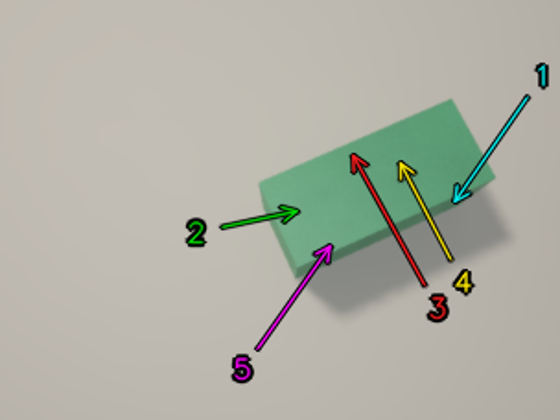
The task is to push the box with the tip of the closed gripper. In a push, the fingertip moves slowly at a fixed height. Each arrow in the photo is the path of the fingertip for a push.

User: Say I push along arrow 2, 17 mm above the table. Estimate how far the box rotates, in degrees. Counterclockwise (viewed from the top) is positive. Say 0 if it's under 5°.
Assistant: 0
